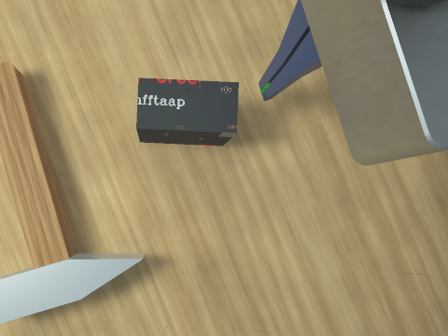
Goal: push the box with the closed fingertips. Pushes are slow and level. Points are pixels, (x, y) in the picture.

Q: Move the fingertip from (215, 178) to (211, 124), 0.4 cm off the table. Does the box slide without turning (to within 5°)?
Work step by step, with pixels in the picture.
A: In the picture, it goes mostly up.
The center of mass is at (184, 115). Projected to the push's height, it's at (182, 122).
The push's line passes right of the center of mass.
Pushing up, right of the center of mass, turns it counterclockwise.
Answer: No
